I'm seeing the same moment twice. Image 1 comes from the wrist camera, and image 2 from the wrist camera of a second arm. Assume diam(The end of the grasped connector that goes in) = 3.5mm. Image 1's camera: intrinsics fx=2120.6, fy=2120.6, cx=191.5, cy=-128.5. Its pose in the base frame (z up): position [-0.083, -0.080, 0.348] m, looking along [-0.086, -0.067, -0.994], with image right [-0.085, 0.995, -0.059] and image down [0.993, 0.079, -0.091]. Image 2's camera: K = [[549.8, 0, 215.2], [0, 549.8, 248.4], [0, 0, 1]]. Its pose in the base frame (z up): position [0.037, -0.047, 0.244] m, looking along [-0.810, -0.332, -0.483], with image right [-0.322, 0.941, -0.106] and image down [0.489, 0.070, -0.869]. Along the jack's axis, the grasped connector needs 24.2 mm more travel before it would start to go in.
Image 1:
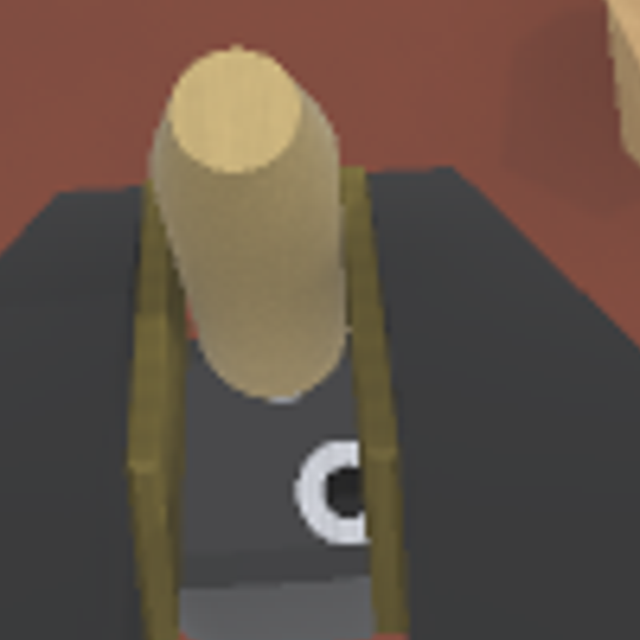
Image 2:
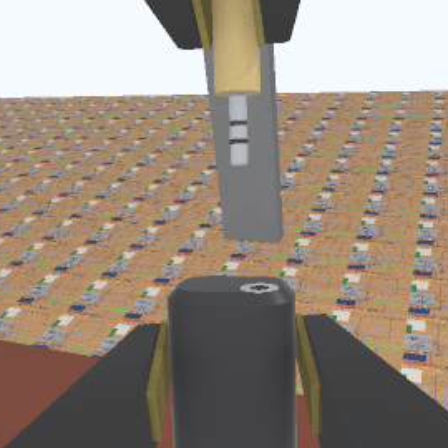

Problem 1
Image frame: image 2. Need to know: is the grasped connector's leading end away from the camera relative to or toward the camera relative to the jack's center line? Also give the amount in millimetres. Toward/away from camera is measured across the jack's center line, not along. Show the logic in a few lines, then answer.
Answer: Tip at (239, 165), jack at (259, 287)
Gap along the axis ≈ 24.2 mm
Pushed straight in, it lands at (242, 283)
Its miss has a component of 4.8 px away from the camera
Scale that way ≈ 1.14 px/mm
Offset = 4.8 / 1.14 = 4.2 mm
Final answer: Away, 4.2 mm
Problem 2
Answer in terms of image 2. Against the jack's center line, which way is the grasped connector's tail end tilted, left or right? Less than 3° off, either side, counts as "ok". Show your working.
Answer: Tip at (239, 165)
20 mm back along its center line: (236, 62)
If it were straight, that would be at (237, 61)
The difference has a component of 0.5 px left
At about 5.13 px/mm, that's 0.5 / 5.13 = 0.1 mm
Its tail end leans asin(0.1 / 20) = 0° that way
Final answer: ok
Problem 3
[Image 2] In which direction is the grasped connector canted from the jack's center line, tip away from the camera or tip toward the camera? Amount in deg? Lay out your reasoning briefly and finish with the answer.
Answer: Tip at (239, 165)
20 mm back along its center line: (236, 62)
If it were straight, that would be at (237, 61)
The difference has a component of 0.5 px away from the camera
At about 0.87 px/mm, that's 0.5 / 0.87 = 0.6 mm
Its tail end leans asin(0.6 / 20) = 2° that way, so its tip points toward the camera
Final answer: Toward, 2°
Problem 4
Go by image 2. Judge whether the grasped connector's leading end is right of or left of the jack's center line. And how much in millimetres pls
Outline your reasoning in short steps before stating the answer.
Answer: Tip at (239, 165), jack at (259, 287)
Gap along the axis ≈ 24.2 mm
Pushed straight in, it lands at (242, 283)
Its miss has a component of 16.9 px left
Scale that way ≈ 4.91 px/mm
Offset = 16.9 / 4.91 = 3.4 mm
Final answer: Left, 3.4 mm
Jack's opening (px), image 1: (348, 491)
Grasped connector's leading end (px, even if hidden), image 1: (282, 379)
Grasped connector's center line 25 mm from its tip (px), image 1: (263, 271)
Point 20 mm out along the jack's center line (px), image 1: (347, 443)
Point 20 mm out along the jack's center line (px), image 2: (257, 187)
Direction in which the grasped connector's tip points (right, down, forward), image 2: [0.03, 0.99, 0.13]
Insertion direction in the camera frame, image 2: [0.03, 0.99, 0.17]
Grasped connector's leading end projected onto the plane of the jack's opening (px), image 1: (292, 445)
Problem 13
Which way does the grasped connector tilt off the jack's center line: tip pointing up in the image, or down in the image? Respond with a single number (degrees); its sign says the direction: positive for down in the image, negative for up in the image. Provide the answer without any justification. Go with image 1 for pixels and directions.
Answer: +2
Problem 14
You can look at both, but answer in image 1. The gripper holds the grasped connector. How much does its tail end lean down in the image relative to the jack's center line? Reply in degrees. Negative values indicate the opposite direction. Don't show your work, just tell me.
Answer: -2
